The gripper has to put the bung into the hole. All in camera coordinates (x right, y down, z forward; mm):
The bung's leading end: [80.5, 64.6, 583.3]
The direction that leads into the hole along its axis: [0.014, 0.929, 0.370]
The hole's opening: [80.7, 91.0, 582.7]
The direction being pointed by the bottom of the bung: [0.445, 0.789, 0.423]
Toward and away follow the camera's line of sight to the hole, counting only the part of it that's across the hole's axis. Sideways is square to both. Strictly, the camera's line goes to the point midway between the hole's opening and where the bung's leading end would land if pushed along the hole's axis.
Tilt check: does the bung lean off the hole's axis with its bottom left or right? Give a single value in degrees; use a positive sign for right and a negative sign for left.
24.4
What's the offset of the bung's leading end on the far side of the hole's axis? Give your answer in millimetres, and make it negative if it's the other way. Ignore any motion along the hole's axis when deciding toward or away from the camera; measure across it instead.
10.2
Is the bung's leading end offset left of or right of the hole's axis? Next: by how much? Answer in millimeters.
left, 1.4 mm
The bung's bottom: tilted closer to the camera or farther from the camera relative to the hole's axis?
farther
